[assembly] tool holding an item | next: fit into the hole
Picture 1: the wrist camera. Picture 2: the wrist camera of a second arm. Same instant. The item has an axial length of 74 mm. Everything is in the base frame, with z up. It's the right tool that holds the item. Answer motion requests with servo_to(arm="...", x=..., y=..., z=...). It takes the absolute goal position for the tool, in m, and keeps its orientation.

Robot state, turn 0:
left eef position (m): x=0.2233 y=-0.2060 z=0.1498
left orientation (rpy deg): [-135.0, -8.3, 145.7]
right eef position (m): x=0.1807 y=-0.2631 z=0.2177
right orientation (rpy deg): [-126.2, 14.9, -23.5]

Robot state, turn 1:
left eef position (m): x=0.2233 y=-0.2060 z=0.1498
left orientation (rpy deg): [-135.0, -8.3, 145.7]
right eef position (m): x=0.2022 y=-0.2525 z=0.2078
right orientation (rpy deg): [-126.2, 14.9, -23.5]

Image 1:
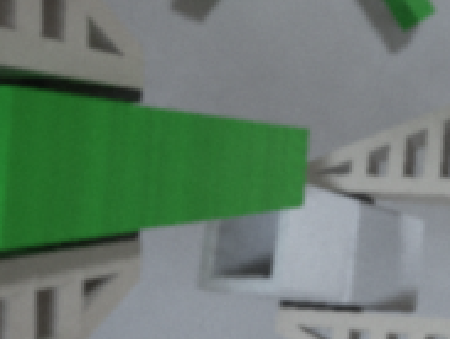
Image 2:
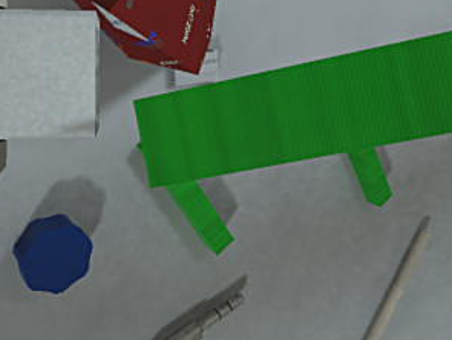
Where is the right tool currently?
x=0.2022 y=-0.2525 z=0.2078
